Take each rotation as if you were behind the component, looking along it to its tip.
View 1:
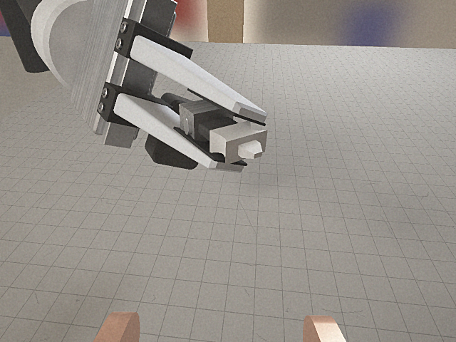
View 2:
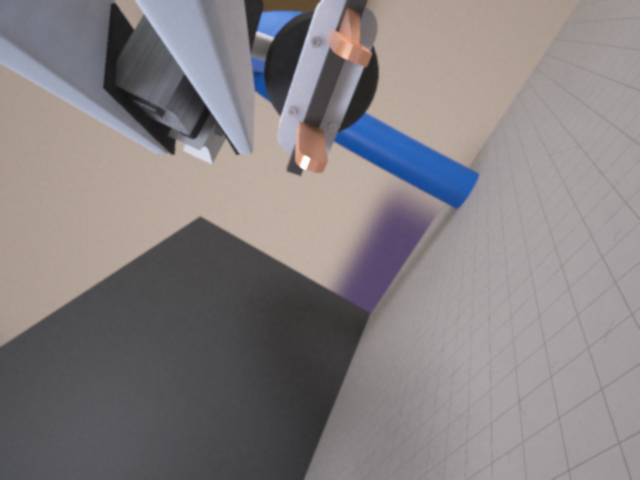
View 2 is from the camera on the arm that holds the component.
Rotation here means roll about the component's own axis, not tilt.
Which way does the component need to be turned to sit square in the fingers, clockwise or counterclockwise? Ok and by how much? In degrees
Counterclockwise, 26°
